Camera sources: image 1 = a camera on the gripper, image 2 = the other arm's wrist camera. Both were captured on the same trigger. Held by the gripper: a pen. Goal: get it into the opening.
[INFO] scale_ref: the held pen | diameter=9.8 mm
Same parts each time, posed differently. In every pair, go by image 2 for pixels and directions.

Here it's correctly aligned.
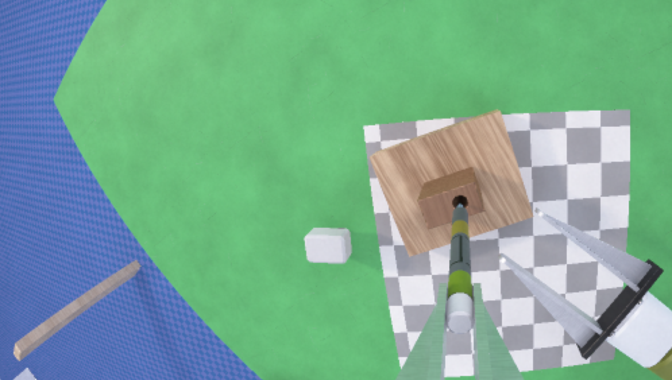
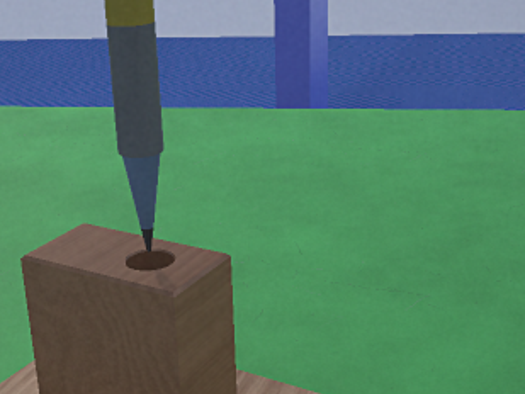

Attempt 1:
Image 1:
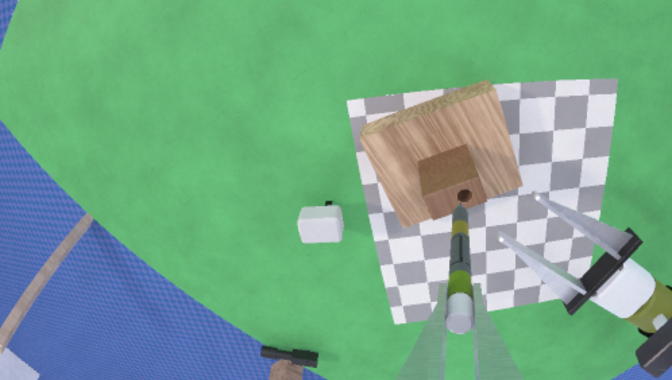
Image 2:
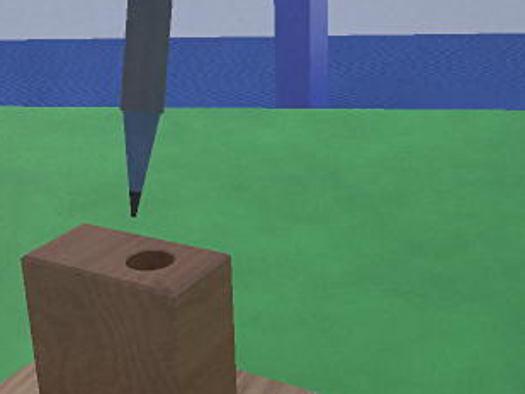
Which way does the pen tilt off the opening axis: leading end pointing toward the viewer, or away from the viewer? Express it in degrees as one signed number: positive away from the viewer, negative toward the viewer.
-17
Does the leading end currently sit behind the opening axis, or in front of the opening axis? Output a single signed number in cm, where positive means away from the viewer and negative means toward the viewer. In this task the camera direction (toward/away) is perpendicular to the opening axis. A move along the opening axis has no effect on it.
0.36
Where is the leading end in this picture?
[133, 217]
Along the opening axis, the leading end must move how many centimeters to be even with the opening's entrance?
0.89 cm

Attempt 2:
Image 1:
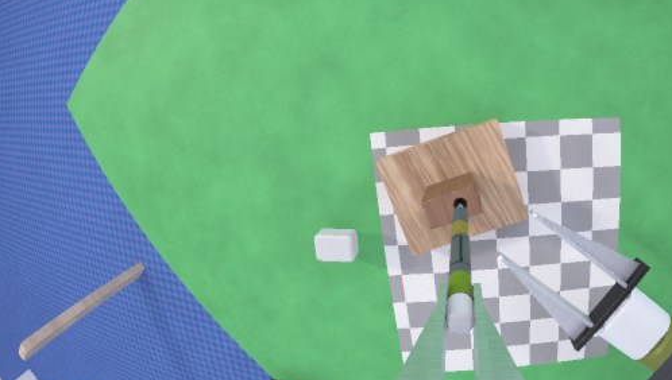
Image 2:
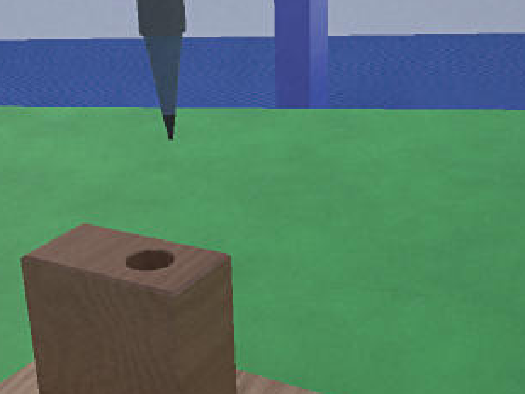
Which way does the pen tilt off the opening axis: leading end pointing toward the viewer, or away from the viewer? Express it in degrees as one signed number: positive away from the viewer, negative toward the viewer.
0
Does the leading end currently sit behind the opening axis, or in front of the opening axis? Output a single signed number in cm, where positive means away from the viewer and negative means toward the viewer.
0.46
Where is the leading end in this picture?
[170, 139]
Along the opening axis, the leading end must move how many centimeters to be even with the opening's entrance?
2.60 cm

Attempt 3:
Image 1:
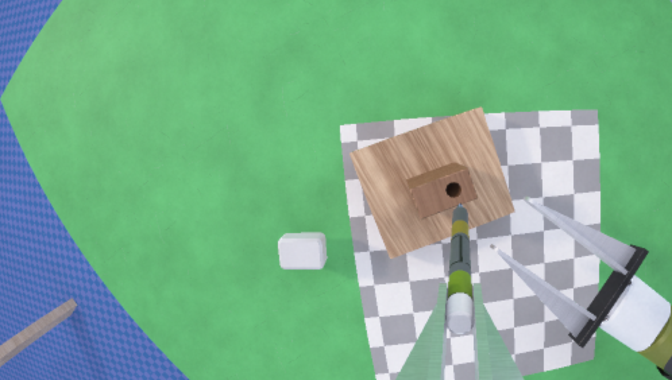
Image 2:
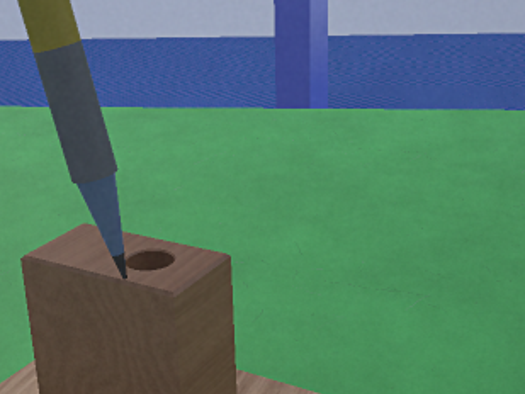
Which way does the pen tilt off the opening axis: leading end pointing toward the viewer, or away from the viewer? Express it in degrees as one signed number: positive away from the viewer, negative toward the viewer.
-5
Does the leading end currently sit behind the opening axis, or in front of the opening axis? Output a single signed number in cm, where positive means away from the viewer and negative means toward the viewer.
-0.90
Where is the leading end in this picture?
[125, 278]
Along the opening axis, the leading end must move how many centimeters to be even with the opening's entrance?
0.03 cm

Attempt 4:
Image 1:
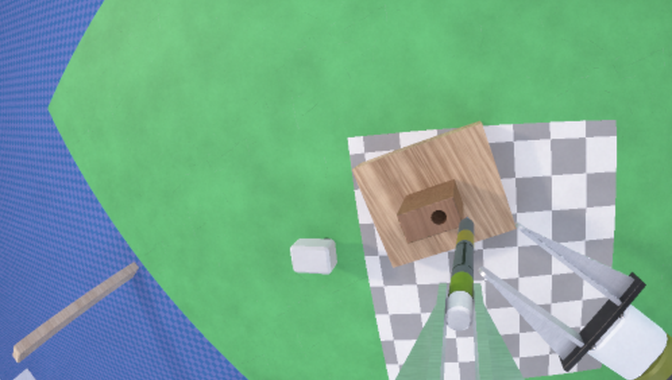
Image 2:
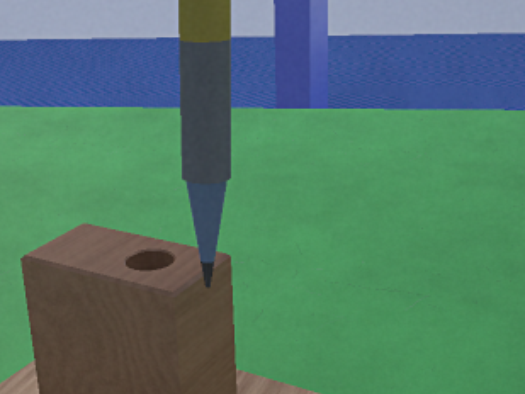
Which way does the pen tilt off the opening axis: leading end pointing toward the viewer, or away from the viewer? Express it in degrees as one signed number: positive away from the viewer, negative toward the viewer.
-4
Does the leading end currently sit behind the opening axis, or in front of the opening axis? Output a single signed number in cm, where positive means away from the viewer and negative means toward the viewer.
-1.59
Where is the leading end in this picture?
[207, 286]
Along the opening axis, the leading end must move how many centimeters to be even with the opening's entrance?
0.02 cm

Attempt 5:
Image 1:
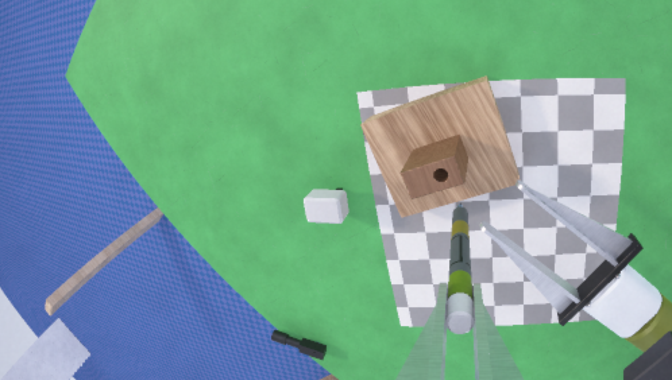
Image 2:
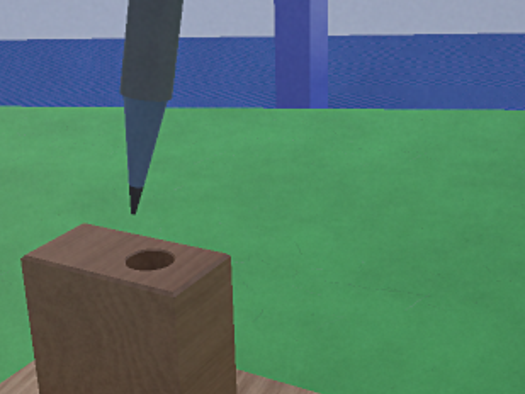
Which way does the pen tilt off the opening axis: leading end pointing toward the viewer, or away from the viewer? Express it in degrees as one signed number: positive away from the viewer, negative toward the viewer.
-2
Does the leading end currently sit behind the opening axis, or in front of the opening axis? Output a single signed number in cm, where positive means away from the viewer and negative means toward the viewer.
-2.00
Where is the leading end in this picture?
[133, 213]
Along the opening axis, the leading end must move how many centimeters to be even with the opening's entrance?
1.91 cm
